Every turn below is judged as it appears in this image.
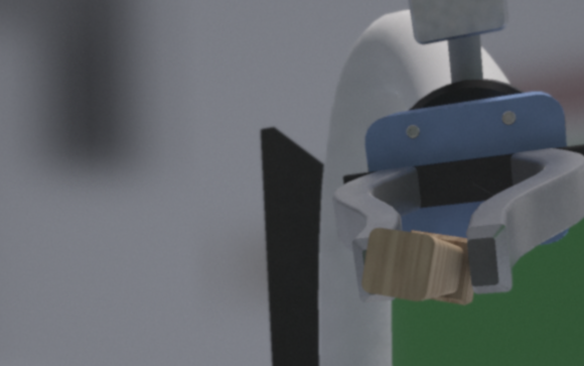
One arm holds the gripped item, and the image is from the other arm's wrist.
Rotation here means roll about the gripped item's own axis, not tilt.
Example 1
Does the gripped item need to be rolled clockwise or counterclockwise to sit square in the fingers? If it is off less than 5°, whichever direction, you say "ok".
Counterclockwise
